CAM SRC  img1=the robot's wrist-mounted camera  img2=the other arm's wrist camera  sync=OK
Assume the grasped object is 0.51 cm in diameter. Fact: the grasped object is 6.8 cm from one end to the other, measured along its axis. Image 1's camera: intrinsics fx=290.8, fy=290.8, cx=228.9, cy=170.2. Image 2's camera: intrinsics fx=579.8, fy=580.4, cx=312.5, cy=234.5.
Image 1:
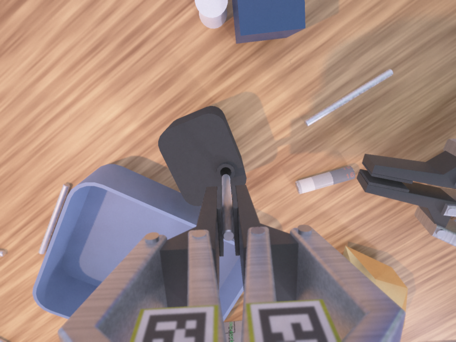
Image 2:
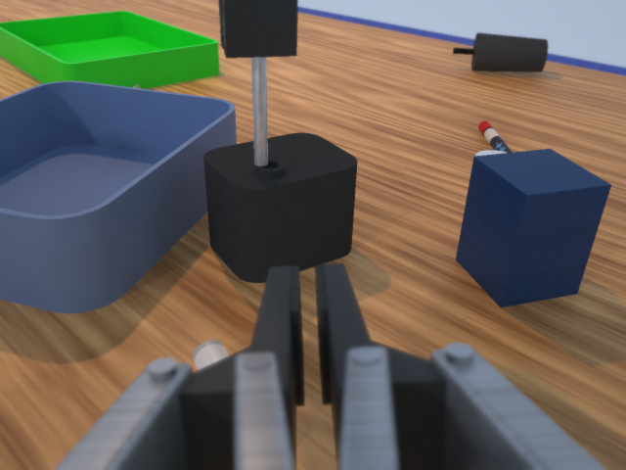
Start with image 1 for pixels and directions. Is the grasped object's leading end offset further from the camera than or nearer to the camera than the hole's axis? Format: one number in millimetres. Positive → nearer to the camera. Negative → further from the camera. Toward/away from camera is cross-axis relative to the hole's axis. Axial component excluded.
-3.4

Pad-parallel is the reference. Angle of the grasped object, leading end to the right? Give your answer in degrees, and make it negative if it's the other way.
0.0

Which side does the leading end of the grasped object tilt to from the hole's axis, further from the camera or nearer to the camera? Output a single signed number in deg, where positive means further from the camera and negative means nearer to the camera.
0.0
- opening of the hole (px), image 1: (225, 172)
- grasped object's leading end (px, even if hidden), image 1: (225, 177)
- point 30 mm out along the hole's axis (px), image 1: (226, 191)
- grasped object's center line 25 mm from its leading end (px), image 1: (226, 193)
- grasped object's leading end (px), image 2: (261, 164)
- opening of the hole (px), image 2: (270, 164)
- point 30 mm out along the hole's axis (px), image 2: (269, 84)
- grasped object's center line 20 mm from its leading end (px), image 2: (260, 112)
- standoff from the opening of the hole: 0.2 mm
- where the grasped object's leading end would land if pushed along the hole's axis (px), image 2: (261, 164)
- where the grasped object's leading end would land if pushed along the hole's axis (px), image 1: (225, 177)
